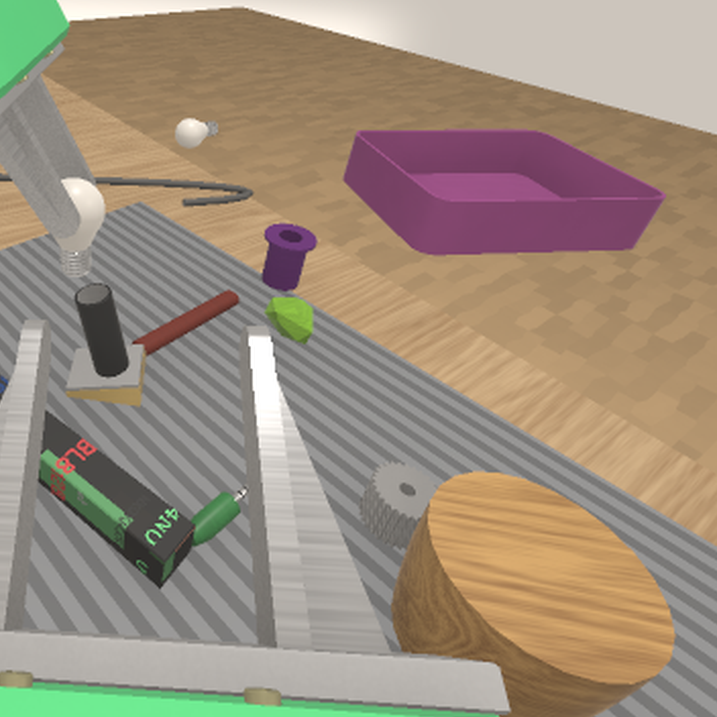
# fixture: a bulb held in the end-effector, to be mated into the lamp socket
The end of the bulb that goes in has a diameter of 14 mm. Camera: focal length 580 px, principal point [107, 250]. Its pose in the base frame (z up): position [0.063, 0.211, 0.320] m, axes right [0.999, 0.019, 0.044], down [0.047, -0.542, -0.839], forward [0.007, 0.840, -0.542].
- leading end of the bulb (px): [76, 269]
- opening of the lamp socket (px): [92, 294]
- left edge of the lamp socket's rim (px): [77, 298]
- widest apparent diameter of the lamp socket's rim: 32 px
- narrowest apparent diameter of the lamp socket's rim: 18 px
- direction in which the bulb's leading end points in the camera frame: [0.01, 0.84, 0.54]
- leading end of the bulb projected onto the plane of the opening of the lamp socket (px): [81, 288]
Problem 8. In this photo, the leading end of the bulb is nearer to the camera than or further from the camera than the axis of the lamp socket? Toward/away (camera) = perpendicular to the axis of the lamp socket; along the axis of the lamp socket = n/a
further
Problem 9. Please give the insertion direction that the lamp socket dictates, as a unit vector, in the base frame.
[0.25, -0.03, -0.97]
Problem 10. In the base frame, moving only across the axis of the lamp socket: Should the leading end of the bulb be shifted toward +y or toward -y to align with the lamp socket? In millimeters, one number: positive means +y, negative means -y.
-5.6
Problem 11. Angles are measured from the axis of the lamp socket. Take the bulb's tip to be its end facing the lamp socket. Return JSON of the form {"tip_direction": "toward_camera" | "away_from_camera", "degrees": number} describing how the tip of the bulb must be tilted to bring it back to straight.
{"tip_direction": "toward_camera", "degrees": 4.1}
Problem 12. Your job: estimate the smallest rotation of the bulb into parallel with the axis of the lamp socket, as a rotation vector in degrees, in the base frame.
[-2, -11, 0]
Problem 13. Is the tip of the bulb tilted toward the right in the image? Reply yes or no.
no
